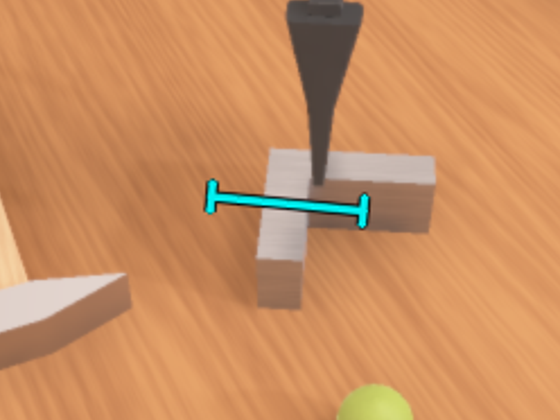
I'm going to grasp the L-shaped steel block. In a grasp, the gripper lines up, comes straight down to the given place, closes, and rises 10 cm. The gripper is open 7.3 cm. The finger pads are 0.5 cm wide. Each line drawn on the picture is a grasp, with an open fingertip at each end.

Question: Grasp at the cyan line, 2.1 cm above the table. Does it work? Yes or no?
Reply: Yes
